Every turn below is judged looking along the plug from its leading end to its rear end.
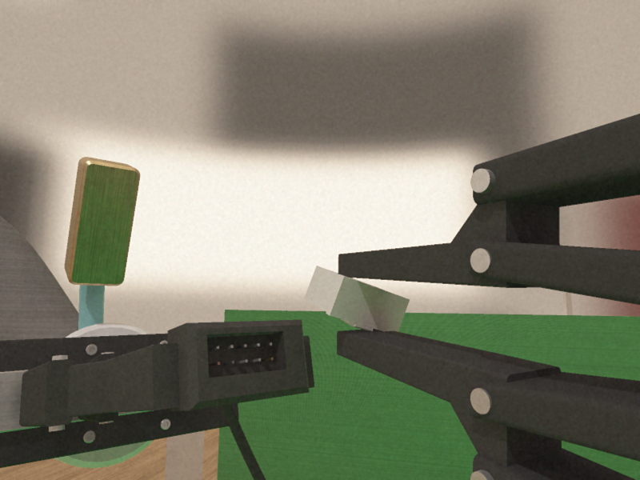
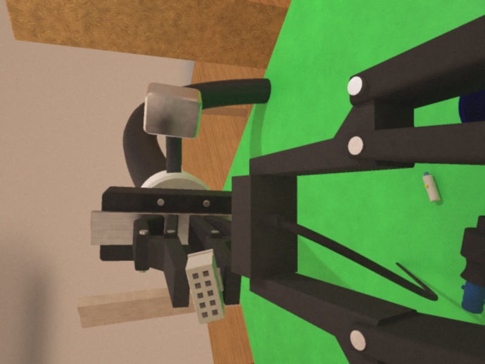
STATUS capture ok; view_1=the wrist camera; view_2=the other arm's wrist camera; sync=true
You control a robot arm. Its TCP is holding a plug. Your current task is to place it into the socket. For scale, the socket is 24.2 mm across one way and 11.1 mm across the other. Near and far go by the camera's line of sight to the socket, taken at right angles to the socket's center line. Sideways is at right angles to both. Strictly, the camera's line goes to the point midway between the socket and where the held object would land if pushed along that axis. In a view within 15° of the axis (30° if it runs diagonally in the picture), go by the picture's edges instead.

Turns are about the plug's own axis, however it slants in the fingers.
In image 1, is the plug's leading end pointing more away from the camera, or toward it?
away
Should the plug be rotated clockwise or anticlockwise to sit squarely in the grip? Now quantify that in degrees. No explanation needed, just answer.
clockwise, 16 degrees
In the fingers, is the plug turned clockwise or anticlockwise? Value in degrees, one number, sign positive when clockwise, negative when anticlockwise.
-16
